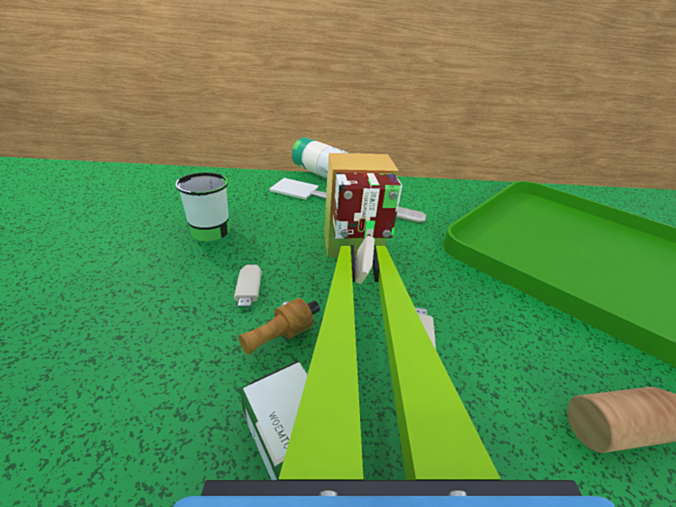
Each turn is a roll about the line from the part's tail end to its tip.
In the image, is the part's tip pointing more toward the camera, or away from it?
Away
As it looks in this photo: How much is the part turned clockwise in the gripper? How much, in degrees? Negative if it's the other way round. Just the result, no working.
25
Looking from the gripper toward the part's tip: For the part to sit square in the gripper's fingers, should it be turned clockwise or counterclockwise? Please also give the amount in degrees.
Counterclockwise, 25 degrees
